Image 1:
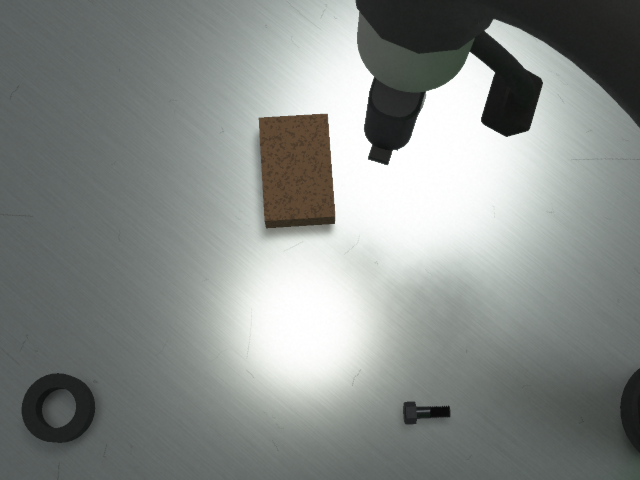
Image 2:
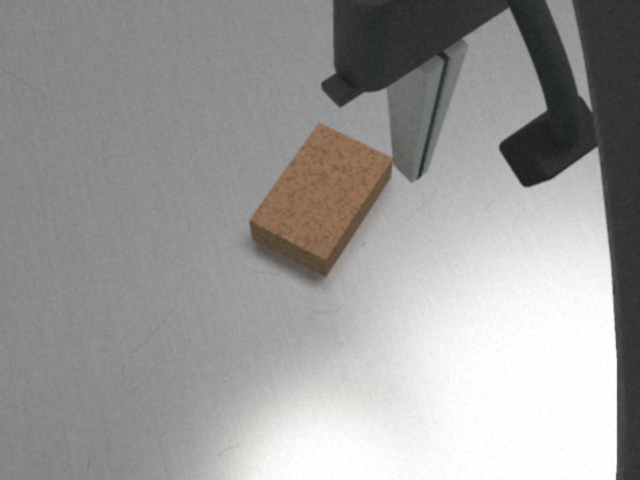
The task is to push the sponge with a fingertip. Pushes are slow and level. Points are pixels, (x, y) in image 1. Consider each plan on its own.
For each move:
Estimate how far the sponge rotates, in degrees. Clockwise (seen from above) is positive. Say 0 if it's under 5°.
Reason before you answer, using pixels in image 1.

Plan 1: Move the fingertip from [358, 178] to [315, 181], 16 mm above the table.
Center of mass: [296, 170]
Looking along the push, its line passes 11 mm left of the center of mass.
Pushing on the left turns it clockwise.
Answer: 16

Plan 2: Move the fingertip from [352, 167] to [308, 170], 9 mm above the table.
Center of mass: [296, 170]
Looking along the push, its line passes 1 mm right of the center of mass.
That leaves almost no lever to turn it.
Answer: 0
